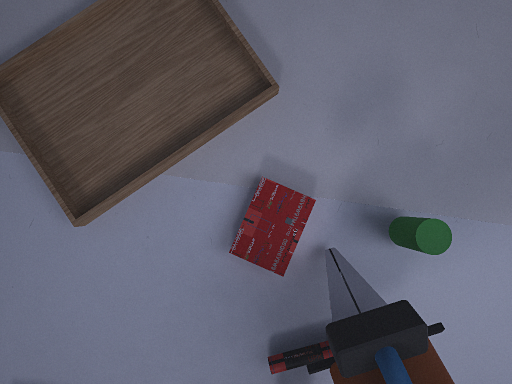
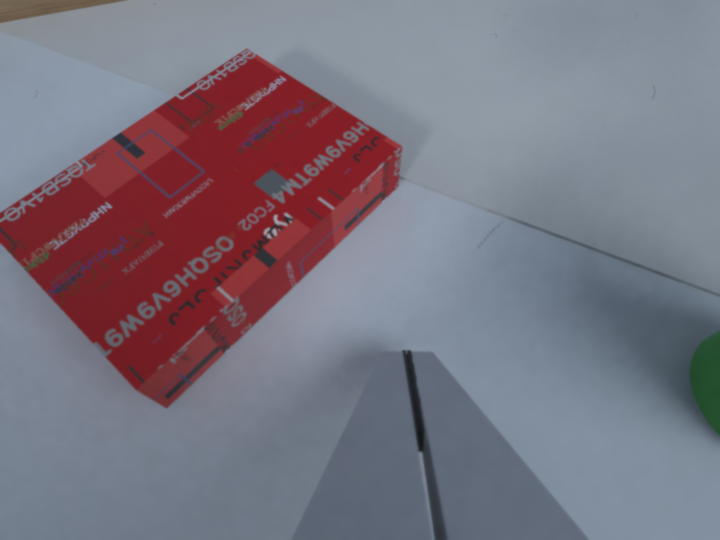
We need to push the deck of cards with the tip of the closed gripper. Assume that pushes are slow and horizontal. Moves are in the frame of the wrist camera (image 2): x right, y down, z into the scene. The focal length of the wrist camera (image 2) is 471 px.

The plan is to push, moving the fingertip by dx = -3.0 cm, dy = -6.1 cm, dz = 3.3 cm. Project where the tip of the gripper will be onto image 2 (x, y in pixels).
(291, 128)

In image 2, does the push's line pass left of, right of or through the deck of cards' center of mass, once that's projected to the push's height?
Right of it

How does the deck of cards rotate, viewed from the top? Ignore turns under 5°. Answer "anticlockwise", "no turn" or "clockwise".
anticlockwise

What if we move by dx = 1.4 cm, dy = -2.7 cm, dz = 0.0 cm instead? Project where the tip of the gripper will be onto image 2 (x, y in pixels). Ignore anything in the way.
(468, 238)

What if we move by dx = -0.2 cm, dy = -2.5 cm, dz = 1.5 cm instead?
(391, 248)
